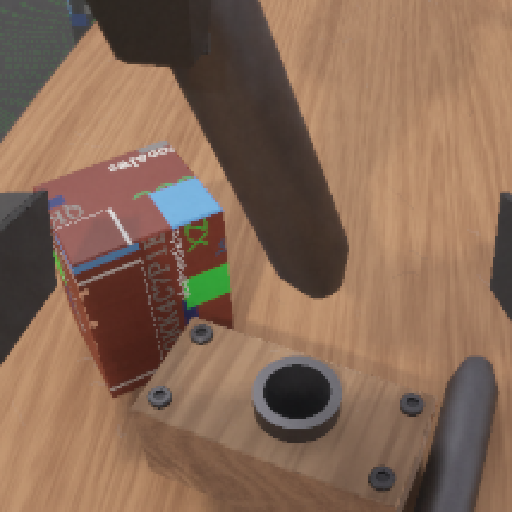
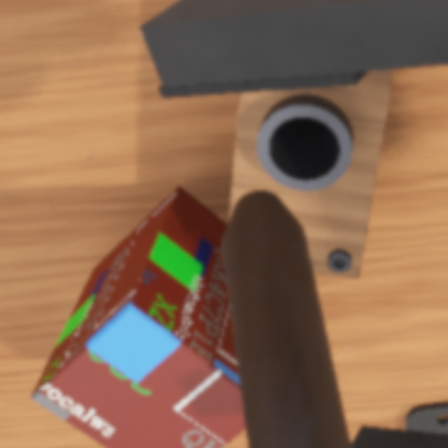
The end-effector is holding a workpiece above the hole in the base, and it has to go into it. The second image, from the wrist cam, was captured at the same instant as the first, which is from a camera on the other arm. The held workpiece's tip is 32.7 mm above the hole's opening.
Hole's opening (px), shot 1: (297, 391)
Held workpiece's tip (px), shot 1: (321, 279)
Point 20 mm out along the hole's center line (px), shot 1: (297, 336)
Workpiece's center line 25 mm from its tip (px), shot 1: (288, 202)
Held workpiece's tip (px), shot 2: (258, 208)
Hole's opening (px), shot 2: (304, 149)
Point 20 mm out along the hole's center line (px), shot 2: (296, 192)
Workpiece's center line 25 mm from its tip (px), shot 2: (275, 304)
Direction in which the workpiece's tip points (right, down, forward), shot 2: [-0.22, -0.66, 0.72]
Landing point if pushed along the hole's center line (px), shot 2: (277, 134)
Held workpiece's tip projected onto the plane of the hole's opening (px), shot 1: (317, 375)
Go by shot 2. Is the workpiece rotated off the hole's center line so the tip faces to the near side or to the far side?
Near side
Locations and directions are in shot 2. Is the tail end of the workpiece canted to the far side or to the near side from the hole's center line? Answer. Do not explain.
Far side
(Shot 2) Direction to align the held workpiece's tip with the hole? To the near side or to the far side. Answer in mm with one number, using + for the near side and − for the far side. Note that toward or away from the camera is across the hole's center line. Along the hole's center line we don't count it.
-2.1
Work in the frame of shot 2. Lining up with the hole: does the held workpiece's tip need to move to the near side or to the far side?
Far side
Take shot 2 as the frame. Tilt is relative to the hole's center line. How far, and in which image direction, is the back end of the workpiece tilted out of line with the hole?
15° to the right
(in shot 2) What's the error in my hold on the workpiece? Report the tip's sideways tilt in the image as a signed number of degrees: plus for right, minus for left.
-15°
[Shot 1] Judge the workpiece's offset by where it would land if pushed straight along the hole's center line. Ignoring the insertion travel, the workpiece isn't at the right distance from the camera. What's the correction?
Bring it closer to the camera.
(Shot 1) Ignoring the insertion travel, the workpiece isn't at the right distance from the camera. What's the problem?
It's too far from the camera.
